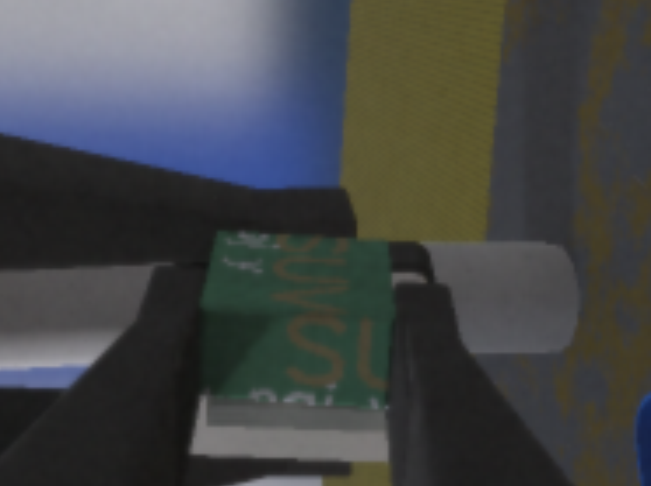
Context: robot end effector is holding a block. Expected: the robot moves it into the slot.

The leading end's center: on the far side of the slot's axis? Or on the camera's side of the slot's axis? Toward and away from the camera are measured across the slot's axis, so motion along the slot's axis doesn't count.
Camera's side

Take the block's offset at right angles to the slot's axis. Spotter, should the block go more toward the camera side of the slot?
No

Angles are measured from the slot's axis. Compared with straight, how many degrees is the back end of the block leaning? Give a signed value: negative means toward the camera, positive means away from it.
+4.1°

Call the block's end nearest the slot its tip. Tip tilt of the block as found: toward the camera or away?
As found, the tip is tilted 4.1° toward the camera.

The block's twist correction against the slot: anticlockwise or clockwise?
The twist correction is anticlockwise.

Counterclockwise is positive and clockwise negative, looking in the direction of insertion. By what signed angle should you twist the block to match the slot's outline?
+2.4°

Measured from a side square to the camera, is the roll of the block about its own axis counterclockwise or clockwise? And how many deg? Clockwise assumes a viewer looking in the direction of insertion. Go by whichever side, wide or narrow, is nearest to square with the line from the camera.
Counterclockwise, 0.5°
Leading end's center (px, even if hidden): [300, 275]
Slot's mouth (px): [299, 376]
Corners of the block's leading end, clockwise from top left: [221, 233], [382, 242], [377, 316], [220, 307]
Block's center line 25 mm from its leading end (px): [295, 350]
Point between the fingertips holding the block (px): [296, 332]
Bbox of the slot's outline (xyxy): [204, 319, 396, 432]
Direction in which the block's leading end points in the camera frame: [0.10, -0.34, 0.93]
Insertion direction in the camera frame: [0.10, -0.28, 0.96]
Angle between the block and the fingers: 0.0°
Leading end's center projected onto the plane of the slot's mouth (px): [301, 253]
